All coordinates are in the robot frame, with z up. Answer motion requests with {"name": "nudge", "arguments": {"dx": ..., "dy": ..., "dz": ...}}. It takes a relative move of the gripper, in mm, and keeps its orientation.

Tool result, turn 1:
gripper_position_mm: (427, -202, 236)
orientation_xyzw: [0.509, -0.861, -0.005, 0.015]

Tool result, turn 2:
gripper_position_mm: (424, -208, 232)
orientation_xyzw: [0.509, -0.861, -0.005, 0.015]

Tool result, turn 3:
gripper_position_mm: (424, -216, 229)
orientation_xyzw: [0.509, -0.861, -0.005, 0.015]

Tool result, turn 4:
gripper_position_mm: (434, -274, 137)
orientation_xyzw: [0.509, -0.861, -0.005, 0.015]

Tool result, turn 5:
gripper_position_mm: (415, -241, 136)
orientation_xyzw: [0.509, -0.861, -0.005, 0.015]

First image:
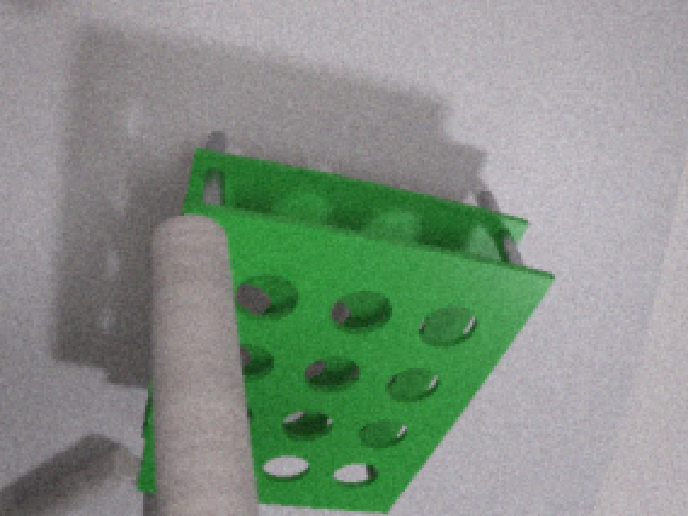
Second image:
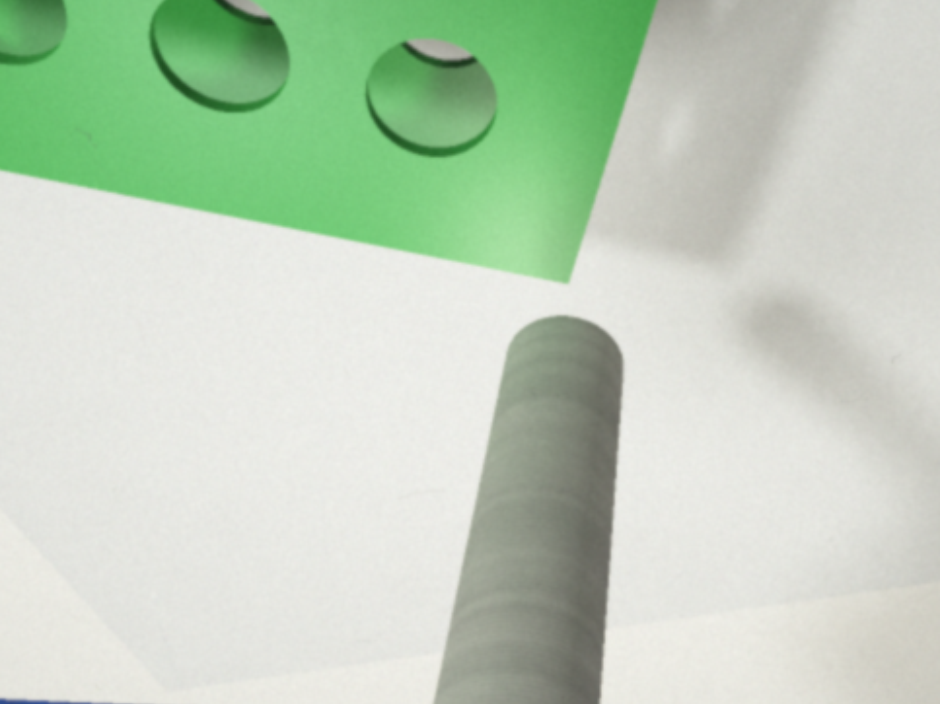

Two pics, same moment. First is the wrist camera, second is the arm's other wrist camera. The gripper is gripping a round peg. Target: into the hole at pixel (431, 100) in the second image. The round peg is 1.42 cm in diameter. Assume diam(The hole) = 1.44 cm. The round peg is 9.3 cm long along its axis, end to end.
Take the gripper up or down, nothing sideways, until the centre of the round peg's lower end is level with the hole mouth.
{"name": "nudge", "arguments": {"dx": 0, "dy": 0, "dz": -12}}

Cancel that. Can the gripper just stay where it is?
{"name": "nudge", "arguments": {"dx": 0, "dy": 0, "dz": 0}}
